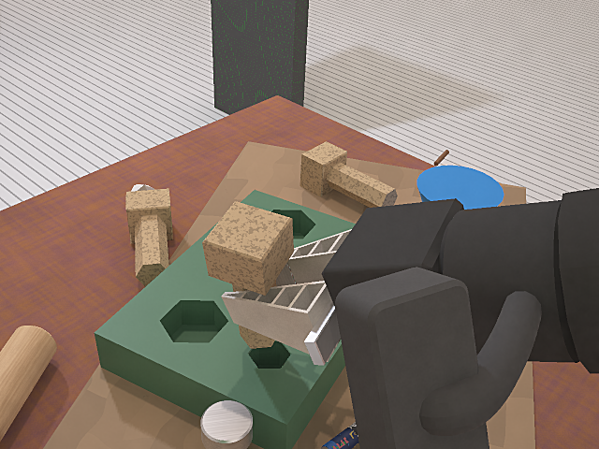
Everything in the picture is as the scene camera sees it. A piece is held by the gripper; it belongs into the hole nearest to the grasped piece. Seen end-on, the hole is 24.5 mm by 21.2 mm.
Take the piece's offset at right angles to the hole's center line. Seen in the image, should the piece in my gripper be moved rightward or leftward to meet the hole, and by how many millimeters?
Rightward, 6 mm
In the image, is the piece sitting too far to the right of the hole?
No
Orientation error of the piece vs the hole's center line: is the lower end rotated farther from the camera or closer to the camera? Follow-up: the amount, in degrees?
farther, 7.9°
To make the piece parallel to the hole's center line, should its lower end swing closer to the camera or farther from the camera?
closer
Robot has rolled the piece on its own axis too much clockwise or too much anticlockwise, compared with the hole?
anticlockwise
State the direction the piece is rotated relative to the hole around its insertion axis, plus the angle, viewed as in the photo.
counterclockwise, 3.0°
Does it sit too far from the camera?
Yes.
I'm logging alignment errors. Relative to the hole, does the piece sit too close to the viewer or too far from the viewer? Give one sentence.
It sits too far from the viewer.
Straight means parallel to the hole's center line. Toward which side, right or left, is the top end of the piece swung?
left
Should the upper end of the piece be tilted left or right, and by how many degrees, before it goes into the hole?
Right, 4.4 degrees
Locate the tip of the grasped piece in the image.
(260, 333)
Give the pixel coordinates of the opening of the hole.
(269, 353)
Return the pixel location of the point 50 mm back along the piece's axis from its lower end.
(253, 275)
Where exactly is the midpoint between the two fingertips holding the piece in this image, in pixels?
(241, 292)
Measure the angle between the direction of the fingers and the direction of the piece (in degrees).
65.9°
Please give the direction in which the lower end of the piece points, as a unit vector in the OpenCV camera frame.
[0.03, 0.72, 0.70]
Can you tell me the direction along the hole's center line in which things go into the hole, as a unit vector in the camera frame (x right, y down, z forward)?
[-0.04, 0.81, 0.59]
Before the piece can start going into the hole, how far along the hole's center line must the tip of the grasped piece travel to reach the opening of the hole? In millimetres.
12 mm
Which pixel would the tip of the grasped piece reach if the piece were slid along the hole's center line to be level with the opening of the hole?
(259, 348)
